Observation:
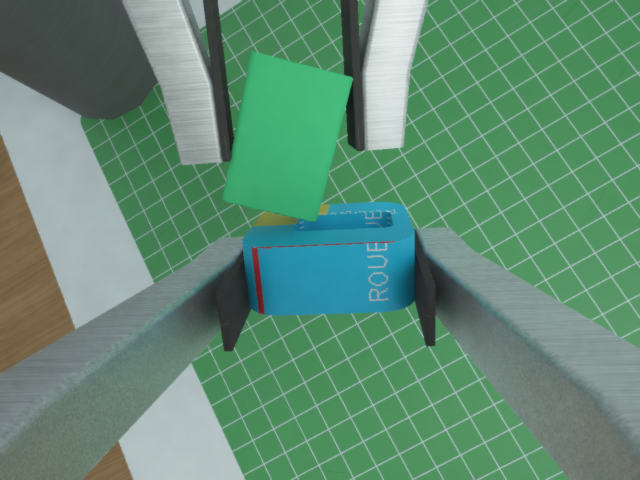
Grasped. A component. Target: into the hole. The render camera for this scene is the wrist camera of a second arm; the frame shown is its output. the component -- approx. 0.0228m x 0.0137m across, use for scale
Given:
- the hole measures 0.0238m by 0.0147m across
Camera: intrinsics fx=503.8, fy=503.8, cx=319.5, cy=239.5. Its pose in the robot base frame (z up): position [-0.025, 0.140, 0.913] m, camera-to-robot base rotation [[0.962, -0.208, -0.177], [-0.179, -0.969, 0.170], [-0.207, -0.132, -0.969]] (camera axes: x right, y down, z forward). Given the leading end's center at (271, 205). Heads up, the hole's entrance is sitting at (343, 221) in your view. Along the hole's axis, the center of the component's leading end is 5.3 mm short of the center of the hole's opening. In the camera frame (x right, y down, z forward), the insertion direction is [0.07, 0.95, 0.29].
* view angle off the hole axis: 75°
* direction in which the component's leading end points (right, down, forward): [-0.24, 0.92, 0.30]
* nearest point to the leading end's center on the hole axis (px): (342, 200)
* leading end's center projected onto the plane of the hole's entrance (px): (273, 226)
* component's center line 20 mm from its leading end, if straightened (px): (263, 122)

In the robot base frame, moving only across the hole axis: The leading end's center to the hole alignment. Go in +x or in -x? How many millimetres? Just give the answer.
17 mm +x

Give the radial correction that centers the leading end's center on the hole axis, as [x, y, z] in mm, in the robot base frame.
[17.1, -2.0, -3.4]

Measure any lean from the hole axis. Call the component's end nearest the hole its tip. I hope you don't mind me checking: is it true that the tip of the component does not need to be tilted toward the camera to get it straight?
No

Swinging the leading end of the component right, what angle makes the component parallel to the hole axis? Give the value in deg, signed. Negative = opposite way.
18

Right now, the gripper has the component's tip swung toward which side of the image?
Left

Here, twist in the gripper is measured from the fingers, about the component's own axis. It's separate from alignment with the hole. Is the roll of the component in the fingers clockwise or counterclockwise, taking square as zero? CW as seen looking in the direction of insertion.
clockwise

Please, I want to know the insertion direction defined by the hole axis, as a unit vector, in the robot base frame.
[-0.18, -0.89, -0.42]

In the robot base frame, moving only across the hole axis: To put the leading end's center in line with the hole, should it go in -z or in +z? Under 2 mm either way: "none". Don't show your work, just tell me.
-z

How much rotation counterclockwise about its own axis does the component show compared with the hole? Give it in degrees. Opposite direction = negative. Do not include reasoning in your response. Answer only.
5

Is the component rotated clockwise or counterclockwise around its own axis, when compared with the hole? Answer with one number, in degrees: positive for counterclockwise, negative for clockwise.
5
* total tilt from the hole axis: 18°
